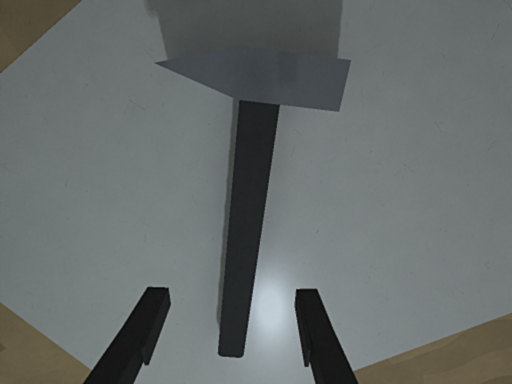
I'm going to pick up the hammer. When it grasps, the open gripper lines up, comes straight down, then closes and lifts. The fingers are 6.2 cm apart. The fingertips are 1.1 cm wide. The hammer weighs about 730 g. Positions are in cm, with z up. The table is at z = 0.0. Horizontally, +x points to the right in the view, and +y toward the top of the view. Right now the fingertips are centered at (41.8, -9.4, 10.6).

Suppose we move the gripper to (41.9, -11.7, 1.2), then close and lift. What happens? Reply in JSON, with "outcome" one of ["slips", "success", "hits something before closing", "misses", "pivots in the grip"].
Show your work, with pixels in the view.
Open fingertips: (207, 231) and (279, 232)
Their height above the table: 1.2 cm
Way in: clear.
The fingers overlap it by 1.0 cm from their tips.
Width at the pads: 2.7 cm
Once gripped, the pads press on it about 5° from head-on.
Weight: about 730 g
Center of mass: (264, 105), 10.6 cm horizontally from the middle of where it's gripped
That's more twist than the pads can resist.
Answer: {"outcome": "pivots in the grip"}
